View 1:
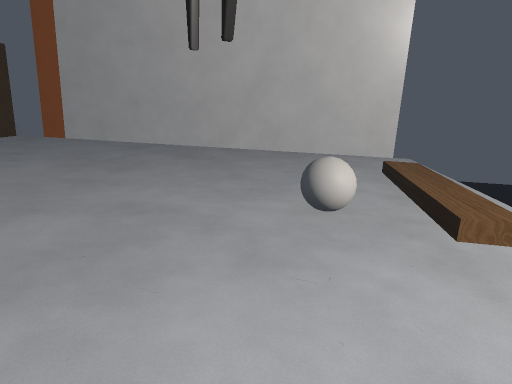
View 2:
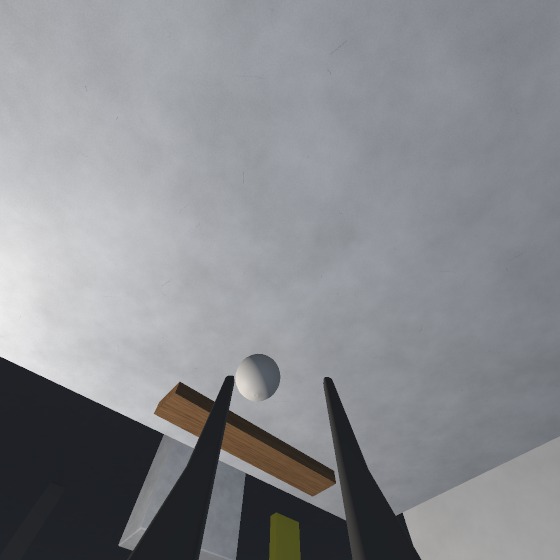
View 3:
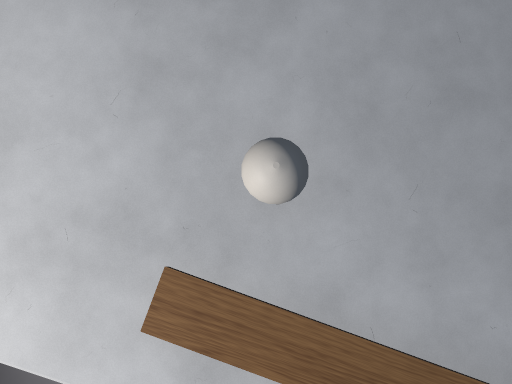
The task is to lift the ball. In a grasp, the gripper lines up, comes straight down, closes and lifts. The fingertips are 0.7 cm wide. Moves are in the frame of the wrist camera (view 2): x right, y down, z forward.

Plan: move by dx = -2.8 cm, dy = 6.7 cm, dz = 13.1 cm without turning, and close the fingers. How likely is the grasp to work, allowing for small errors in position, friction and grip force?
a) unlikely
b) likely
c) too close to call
a

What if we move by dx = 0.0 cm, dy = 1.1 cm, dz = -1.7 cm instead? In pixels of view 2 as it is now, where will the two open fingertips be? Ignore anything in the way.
(228, 416) and (329, 418)

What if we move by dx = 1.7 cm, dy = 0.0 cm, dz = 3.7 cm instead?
(270, 358) and (340, 359)

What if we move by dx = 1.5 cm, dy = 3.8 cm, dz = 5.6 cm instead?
(268, 403) and (332, 404)

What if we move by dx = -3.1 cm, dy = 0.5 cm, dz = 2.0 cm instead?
(187, 374) and (265, 376)
